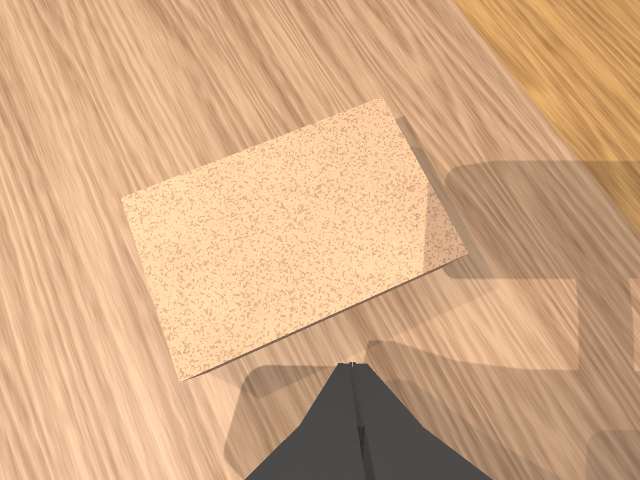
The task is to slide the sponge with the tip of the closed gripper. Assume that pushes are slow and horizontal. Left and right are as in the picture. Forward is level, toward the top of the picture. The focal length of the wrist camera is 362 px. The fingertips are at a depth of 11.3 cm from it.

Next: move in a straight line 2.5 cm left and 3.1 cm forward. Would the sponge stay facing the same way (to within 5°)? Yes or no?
No

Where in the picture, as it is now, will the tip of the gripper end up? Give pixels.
(276, 279)

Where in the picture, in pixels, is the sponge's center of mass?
(294, 235)

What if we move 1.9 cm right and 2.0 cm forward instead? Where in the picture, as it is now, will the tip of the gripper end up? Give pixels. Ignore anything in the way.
(409, 314)

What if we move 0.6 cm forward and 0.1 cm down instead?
(351, 357)

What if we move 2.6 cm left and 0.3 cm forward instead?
(269, 367)

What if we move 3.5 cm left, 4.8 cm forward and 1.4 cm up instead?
(238, 217)
